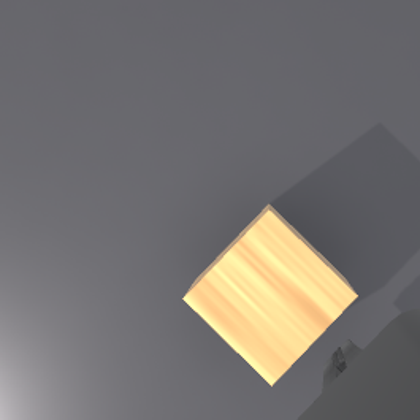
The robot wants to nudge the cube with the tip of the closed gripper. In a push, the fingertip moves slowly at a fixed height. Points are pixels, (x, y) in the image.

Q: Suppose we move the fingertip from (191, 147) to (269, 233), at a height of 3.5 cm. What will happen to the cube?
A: It slides, and turns clockwise by about 10° (seen from above).
